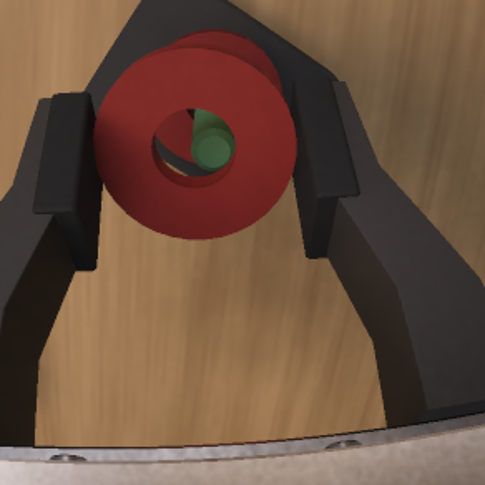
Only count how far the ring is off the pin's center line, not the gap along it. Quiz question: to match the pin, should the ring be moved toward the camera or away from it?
Away from it

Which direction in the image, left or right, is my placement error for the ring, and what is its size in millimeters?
Left, 4.0 mm
